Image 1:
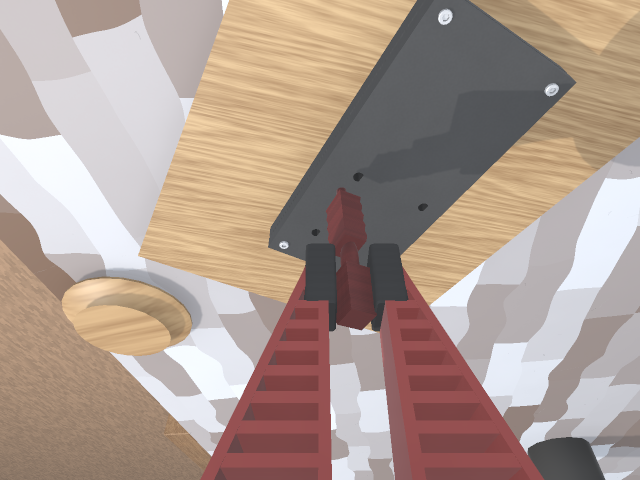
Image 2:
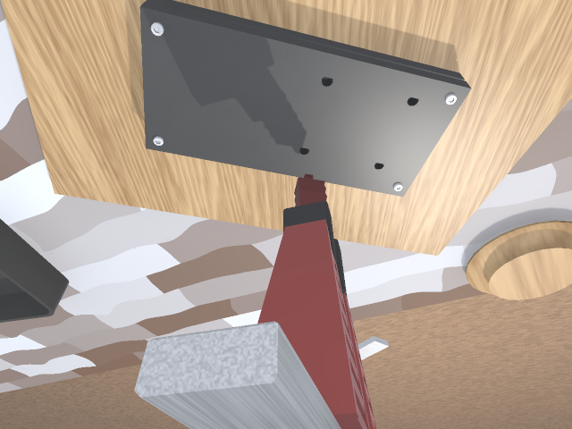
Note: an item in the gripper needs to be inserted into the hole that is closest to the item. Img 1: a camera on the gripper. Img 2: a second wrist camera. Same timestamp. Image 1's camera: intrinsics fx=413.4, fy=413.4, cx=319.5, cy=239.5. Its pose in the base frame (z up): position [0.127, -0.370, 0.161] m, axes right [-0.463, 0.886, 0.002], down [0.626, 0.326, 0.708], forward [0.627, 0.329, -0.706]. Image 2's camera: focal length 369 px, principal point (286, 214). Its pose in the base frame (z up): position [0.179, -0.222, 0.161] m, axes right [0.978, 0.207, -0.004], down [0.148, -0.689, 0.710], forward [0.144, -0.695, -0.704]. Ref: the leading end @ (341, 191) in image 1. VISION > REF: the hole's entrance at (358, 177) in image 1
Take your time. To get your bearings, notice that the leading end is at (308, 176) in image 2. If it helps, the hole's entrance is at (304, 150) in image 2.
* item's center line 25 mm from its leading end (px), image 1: (347, 239)
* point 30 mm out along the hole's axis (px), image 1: (364, 230)
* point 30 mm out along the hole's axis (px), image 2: (306, 198)
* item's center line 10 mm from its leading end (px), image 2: (309, 191)
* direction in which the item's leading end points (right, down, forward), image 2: [0.00, -0.68, 0.73]
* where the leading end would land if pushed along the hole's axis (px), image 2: (307, 163)
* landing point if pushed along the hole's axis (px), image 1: (340, 176)
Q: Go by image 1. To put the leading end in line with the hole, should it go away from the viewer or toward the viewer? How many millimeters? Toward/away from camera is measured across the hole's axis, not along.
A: 1.0 mm away
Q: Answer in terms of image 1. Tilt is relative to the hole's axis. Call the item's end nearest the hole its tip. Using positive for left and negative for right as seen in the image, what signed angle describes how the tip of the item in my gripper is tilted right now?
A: 2°
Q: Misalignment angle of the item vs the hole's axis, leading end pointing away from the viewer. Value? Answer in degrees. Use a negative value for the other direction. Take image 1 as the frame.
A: -1
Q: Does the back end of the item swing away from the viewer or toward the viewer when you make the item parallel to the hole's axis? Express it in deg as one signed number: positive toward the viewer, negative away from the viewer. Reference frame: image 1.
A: 1
